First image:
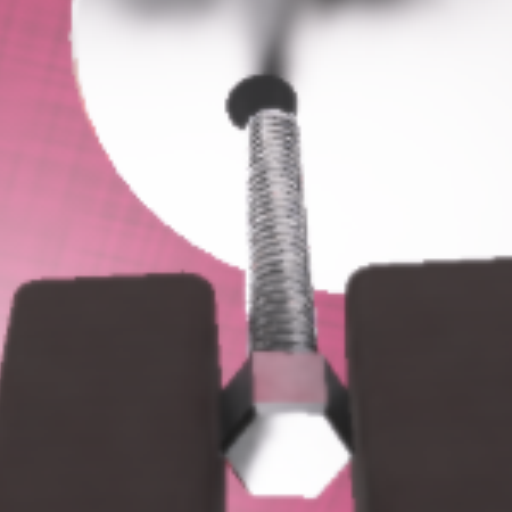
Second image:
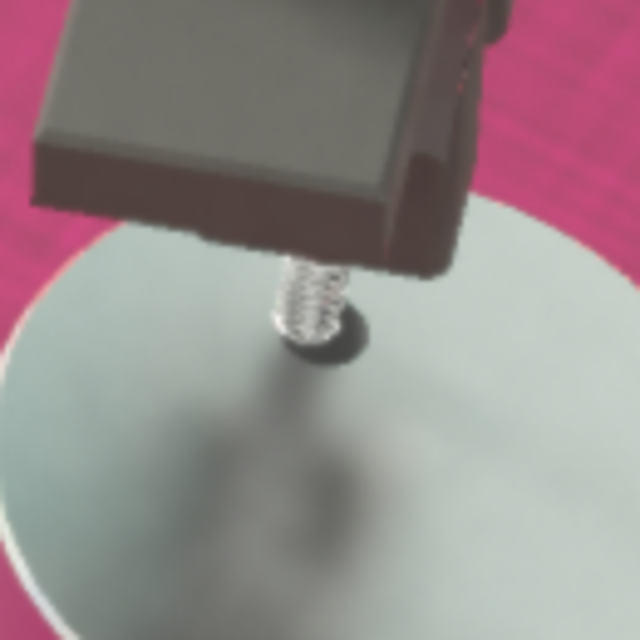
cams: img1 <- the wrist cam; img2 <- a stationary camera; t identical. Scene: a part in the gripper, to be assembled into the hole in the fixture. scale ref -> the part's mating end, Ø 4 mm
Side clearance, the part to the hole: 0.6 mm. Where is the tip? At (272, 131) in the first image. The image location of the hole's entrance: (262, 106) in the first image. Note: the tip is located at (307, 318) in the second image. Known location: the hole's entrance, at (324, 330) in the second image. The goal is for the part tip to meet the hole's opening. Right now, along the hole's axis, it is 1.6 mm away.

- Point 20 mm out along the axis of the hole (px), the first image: (268, 301)
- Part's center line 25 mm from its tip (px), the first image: (285, 404)
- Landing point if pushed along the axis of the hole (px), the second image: (303, 334)
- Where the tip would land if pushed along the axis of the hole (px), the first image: (272, 118)

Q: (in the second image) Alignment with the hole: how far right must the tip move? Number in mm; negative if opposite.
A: +1.1

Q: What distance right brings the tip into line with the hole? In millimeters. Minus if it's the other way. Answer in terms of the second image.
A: +1.1

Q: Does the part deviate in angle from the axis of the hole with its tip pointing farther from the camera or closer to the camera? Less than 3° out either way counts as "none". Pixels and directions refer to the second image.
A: none

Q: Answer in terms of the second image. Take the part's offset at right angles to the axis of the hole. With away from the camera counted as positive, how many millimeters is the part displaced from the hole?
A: -0.6 mm
